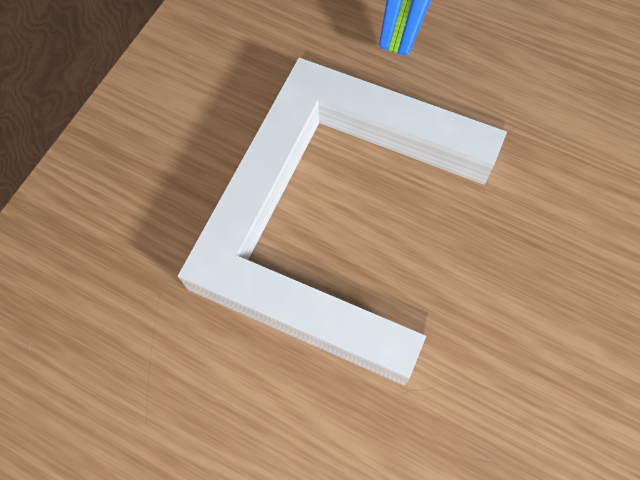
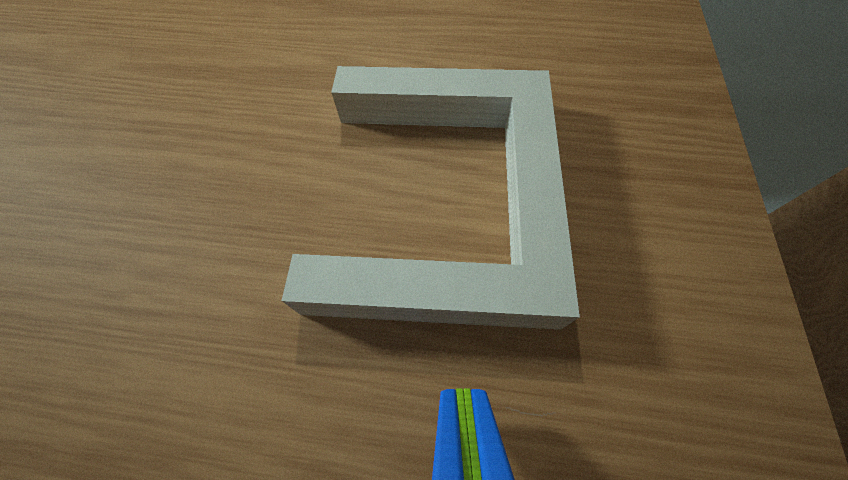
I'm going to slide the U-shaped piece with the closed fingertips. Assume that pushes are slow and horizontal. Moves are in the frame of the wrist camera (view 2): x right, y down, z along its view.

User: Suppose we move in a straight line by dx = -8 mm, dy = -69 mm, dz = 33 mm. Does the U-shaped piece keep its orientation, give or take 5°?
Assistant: No.

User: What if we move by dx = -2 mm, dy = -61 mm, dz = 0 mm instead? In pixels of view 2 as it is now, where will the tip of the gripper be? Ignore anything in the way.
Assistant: (455, 217)

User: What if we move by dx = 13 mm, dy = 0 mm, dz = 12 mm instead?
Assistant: (494, 382)
